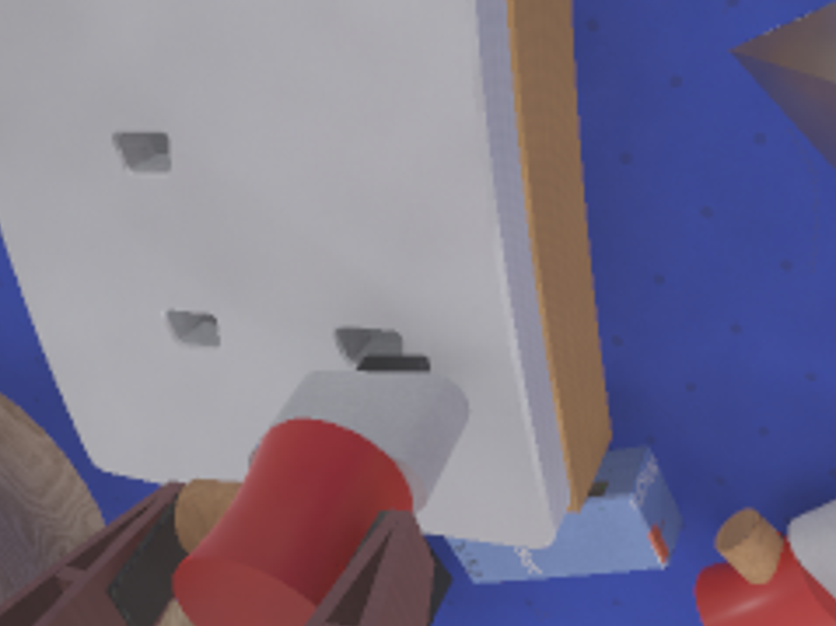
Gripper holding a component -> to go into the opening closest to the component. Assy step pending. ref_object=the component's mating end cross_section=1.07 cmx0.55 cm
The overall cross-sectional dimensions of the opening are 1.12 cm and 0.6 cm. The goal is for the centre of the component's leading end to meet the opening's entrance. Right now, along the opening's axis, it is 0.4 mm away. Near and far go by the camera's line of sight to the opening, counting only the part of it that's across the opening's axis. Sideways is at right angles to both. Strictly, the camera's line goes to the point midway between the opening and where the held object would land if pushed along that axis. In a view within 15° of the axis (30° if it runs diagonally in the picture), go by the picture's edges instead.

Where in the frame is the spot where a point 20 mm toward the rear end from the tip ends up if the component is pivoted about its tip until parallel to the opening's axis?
[335, 461]

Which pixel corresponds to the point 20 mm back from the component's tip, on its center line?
[343, 464]

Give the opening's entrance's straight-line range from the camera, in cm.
14.4 cm

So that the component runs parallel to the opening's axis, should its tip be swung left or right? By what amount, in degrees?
right, 3°

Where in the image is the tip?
[401, 370]

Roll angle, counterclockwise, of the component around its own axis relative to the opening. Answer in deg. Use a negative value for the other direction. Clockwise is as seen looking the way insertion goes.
3

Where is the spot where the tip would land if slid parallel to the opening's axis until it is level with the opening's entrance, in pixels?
[402, 369]

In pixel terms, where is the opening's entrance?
[369, 349]

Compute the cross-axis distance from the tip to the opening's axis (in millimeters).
5.5 mm
